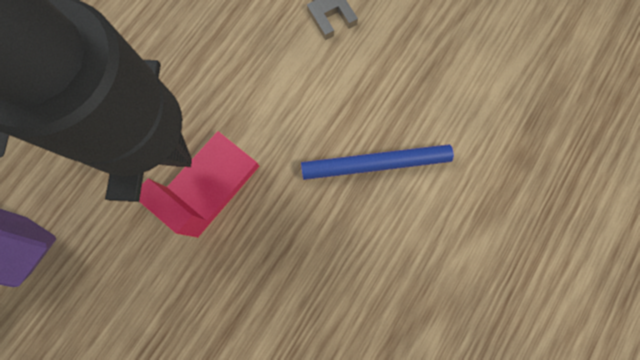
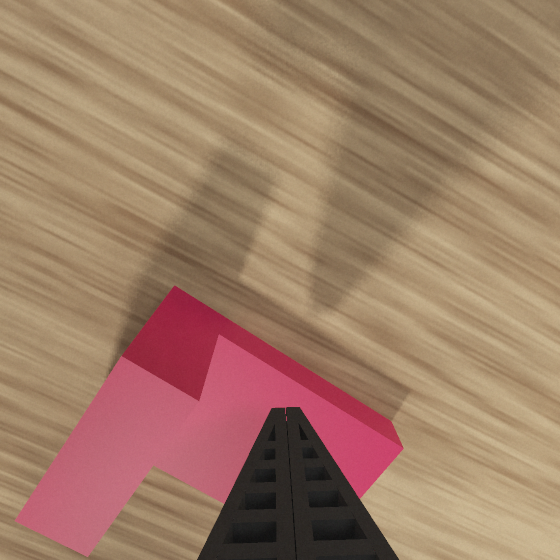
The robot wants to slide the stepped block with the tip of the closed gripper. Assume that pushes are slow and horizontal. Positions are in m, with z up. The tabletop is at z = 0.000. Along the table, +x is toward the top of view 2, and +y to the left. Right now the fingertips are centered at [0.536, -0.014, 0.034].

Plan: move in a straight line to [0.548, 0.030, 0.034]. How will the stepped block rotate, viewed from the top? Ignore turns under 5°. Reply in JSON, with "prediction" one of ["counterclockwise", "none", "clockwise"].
{"prediction": "counterclockwise"}
